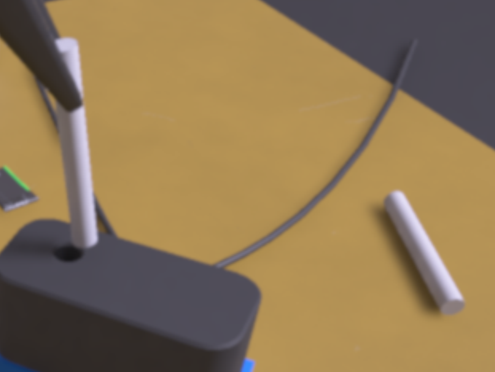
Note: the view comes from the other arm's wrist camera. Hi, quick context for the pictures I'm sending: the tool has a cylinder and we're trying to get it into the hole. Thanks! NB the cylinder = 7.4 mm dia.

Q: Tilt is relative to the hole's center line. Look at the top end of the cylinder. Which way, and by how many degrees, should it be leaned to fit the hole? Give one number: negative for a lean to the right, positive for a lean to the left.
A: -8°
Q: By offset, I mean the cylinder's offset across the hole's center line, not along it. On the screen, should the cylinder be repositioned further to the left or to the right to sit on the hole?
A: It should be repositioned further to the left.
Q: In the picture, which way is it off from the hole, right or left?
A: right
